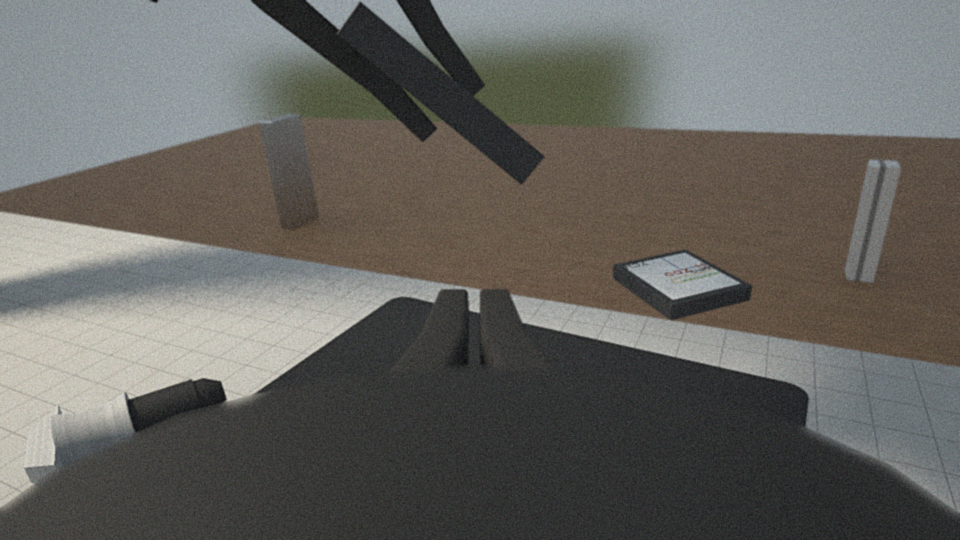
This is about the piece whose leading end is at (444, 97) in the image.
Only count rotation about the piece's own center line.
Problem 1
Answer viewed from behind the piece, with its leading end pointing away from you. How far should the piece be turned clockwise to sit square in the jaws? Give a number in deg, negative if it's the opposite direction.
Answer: -10
